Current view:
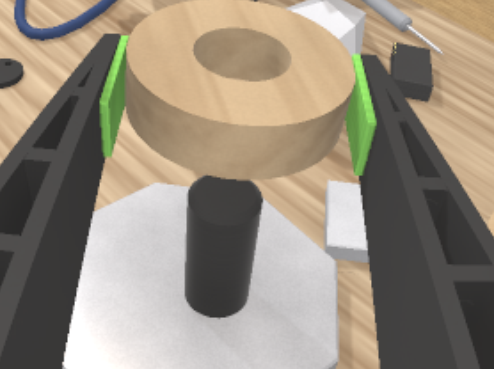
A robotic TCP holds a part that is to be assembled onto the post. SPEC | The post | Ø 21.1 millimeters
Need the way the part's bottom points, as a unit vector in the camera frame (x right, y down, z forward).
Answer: [-0.13, 0.78, 0.61]
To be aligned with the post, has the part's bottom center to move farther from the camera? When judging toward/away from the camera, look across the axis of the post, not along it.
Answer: yes
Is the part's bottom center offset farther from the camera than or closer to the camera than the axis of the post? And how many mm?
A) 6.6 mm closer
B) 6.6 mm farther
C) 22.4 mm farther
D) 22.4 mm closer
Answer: A
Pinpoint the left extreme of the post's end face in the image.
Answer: (194, 189)
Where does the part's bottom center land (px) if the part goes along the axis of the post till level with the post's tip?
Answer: (224, 210)
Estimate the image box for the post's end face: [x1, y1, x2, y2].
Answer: [195, 171, 256, 215]
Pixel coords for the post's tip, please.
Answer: (225, 192)
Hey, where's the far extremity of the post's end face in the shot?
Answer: (227, 171)
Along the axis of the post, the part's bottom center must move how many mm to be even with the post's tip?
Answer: 35.4 mm
